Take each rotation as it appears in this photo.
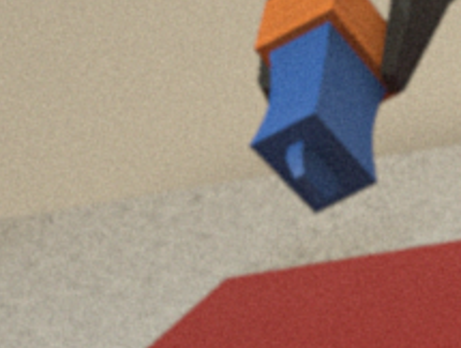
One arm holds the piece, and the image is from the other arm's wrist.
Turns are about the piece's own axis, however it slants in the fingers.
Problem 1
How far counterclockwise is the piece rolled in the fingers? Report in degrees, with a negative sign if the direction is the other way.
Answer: 19
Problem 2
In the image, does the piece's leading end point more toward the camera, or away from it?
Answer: Toward
